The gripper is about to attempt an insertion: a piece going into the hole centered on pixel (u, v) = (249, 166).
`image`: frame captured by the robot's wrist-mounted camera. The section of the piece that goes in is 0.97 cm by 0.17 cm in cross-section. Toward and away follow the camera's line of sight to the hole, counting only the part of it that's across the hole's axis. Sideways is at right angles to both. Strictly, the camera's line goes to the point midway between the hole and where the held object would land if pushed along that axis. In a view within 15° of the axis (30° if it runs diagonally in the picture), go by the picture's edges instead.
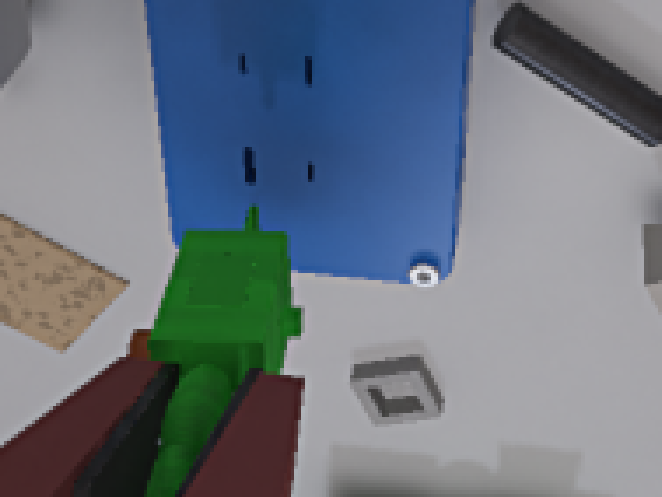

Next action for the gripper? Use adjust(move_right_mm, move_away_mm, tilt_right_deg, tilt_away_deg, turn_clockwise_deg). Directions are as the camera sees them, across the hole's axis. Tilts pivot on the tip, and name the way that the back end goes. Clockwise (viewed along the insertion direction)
adjust(-4.8, 2.2, -6, -1, 0)
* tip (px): x=255, y=221
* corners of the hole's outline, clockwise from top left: x=242, y=146, x=253, y=148, x=255, y=184, x=245, y=183
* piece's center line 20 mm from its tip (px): x=227, y=326
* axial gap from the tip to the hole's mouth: 13 mm
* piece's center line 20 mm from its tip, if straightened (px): x=215, y=322
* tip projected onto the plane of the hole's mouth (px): x=276, y=166
